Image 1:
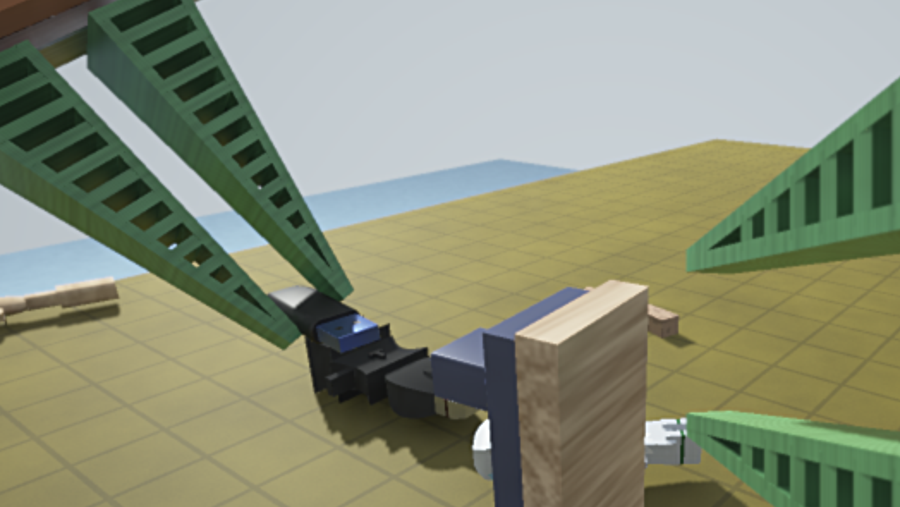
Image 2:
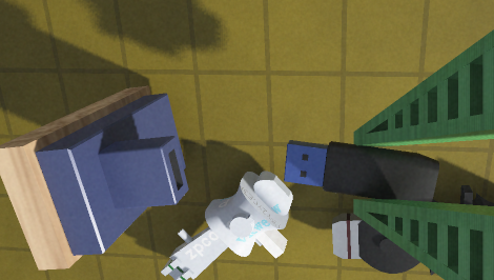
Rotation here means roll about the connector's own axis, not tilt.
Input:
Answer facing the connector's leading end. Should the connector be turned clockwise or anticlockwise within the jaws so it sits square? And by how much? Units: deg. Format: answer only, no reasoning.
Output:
anticlockwise, 21°
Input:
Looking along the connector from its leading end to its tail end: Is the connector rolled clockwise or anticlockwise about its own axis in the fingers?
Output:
clockwise
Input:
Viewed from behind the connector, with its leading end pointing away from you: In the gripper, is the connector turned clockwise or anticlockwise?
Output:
anticlockwise
